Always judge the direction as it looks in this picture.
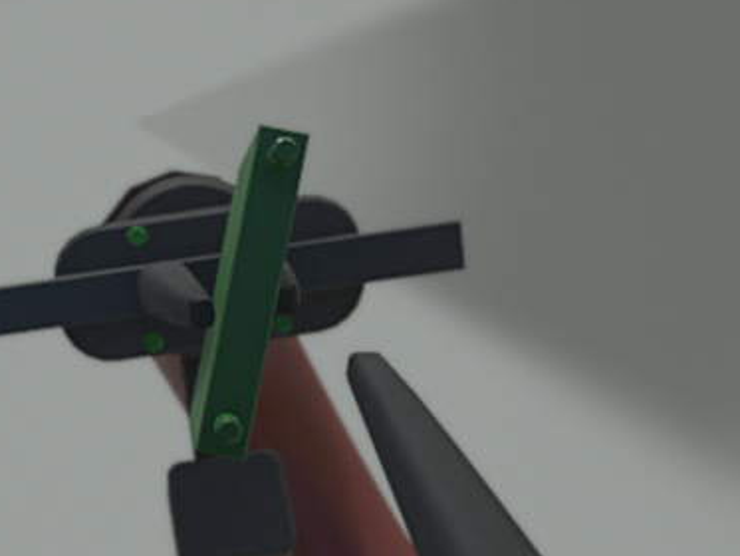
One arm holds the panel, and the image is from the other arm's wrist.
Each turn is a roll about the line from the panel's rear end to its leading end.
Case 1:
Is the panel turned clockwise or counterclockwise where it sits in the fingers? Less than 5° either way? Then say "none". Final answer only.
clockwise
